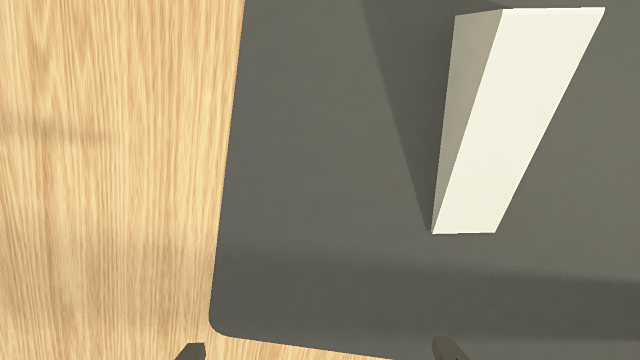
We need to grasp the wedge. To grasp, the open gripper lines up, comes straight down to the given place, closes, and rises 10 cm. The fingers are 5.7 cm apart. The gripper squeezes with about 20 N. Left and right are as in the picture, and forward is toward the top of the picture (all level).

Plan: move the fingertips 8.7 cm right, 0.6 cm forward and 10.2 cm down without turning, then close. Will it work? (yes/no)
yes
